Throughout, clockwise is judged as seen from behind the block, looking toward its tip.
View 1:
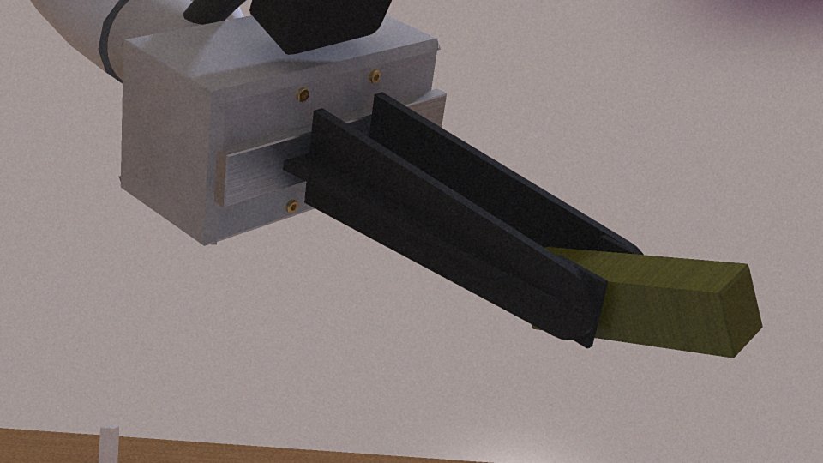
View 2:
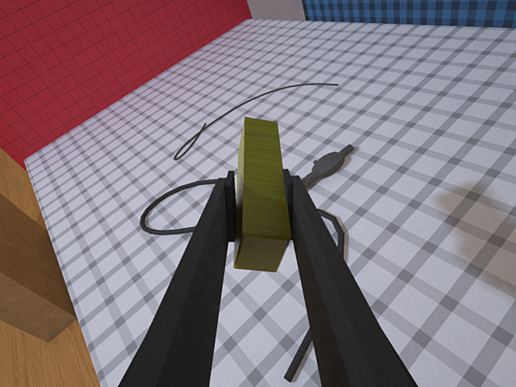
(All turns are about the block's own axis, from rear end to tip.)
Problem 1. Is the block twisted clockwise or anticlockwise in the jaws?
Clockwise
